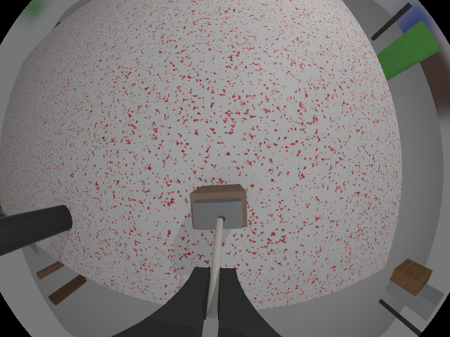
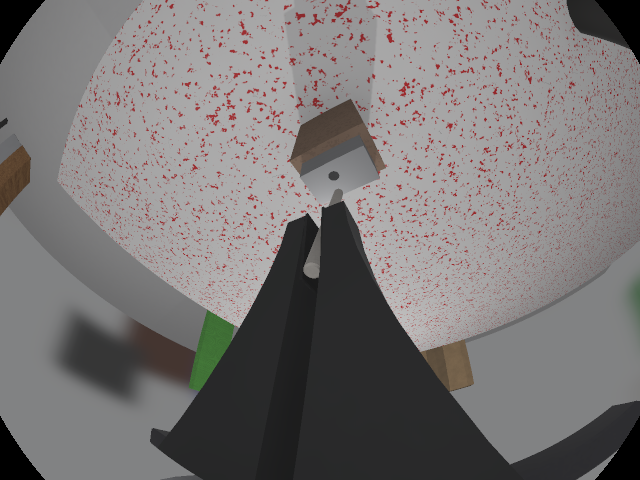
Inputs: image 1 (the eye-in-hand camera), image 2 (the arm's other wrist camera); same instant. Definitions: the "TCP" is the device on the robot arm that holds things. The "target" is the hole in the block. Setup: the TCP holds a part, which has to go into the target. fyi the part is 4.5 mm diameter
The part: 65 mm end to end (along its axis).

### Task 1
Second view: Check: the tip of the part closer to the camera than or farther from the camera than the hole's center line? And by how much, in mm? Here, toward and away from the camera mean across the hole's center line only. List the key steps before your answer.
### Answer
The second view: leading end at (338, 192), hole at (333, 175)
The first view: leading end at (219, 219), hole at (221, 219)
Let g be the gap along the axis, d the offset away from the second view's camera, and s the offset to the right in the second view
s ≈ 1.8 mm
In the second view it looks 8.4 mm out along the axis: 0.5 g + 0.86 d - 0.01 s = 8.4
In the first view it looks 0.7 mm out along the axis: 0.3 g - 0.91 d - 0.27 s = 0.7
Solving: g = 12.2 mm, d = 2.7 mm
Final answer: 2.7 mm farther

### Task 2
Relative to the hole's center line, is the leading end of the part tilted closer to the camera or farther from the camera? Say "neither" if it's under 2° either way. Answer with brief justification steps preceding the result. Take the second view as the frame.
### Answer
If it were straight, the part would be seen about 35° from end-on
It's seen about 17° from end-on
Its back end leans 35 - 17 = 18° closer to the camera, so its leading end points farther from the camera
Final answer: Farther

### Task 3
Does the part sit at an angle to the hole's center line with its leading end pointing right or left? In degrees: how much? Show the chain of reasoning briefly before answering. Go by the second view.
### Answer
Leading end at (338, 192)
50 mm back along its center line: (322, 240)
If it were straight, that would be at (344, 280)
The difference has a component of 18.9 px left
At about 3.27 px/mm, that's 18.9 / 3.27 = 5.8 mm
Its back end leans asin(5.8 / 50) = 7° that way, so its leading end points right
Final answer: 7° right

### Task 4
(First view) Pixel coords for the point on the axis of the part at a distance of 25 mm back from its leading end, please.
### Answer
(217, 247)

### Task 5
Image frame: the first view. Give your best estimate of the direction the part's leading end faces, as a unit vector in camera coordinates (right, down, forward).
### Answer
[0.02, -0.33, 0.94]

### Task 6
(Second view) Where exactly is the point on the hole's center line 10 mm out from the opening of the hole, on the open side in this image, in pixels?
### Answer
(334, 186)

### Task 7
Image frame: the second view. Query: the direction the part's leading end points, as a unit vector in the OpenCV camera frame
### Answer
[0.17, -0.46, 0.87]

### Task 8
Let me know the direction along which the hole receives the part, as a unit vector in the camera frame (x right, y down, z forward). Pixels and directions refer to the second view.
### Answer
[0.02, -0.72, 0.69]

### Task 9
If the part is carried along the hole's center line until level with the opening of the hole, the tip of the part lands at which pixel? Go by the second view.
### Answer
(337, 180)

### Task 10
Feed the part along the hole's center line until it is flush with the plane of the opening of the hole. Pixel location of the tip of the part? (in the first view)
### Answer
(220, 215)

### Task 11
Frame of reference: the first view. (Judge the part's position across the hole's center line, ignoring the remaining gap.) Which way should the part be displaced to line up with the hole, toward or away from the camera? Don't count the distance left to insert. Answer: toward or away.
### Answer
away

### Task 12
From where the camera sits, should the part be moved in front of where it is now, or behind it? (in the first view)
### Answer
behind
